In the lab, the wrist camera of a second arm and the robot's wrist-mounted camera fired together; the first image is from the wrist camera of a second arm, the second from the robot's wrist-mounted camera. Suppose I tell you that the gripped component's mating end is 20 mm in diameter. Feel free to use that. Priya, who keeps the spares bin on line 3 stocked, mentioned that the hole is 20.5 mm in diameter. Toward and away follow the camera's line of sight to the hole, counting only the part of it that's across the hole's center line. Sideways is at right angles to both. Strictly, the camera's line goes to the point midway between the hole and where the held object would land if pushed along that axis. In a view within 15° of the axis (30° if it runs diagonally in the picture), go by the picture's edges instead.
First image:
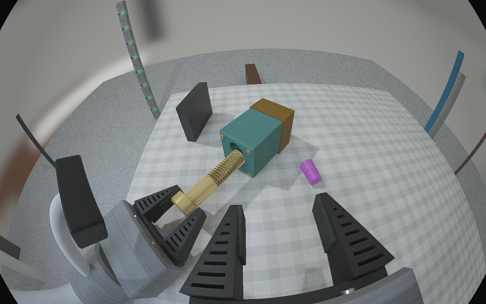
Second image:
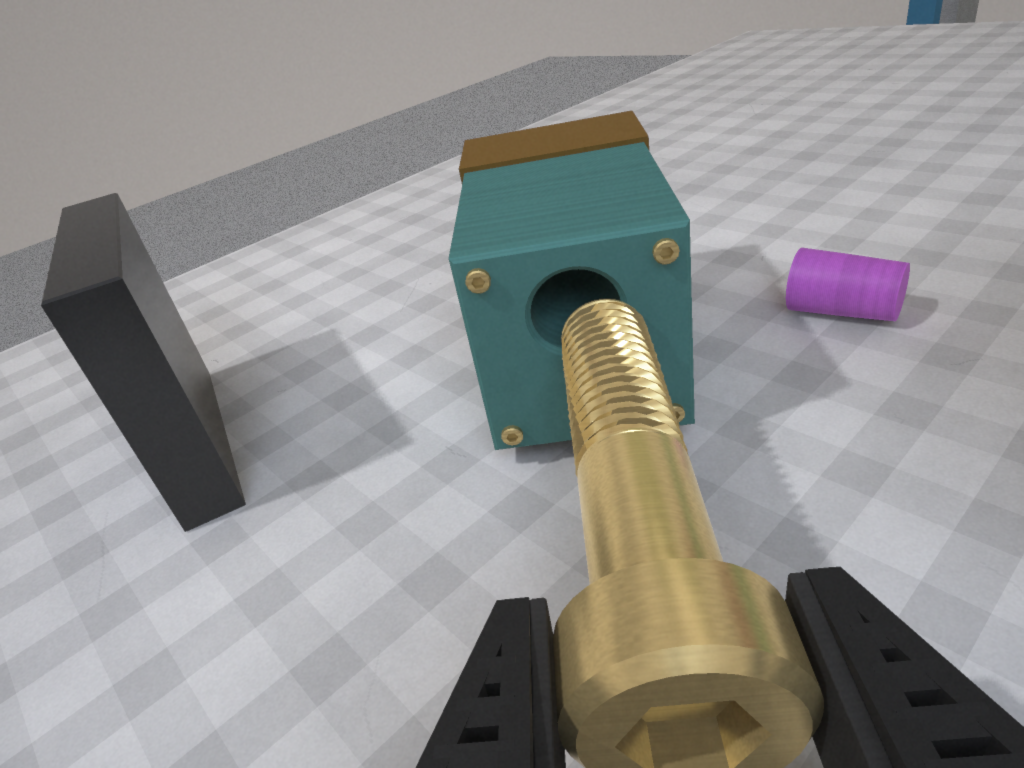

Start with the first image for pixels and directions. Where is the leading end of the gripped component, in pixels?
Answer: (239, 156)
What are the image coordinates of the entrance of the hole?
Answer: (235, 150)
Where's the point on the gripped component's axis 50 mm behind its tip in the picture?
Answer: (209, 183)
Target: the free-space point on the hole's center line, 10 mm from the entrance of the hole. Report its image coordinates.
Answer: (229, 155)
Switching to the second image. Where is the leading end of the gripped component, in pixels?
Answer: (603, 335)
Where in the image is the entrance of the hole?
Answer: (576, 313)
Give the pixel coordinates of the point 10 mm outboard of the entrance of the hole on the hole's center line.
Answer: (580, 336)
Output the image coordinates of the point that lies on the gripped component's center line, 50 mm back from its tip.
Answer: (636, 486)
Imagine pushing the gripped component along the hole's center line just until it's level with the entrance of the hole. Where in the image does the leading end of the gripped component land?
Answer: (603, 335)
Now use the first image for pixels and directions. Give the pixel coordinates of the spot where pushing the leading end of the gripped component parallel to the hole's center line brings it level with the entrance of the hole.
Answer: (239, 156)
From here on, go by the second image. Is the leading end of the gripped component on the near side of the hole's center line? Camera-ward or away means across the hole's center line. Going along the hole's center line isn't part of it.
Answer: no
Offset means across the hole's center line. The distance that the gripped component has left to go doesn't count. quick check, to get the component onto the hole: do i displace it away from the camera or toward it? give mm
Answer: toward the camera, 7 mm
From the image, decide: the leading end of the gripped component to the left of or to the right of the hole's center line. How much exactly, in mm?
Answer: right, 5 mm
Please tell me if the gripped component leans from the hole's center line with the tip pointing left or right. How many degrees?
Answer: 0°
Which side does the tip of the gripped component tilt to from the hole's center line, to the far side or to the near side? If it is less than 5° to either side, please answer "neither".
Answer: neither
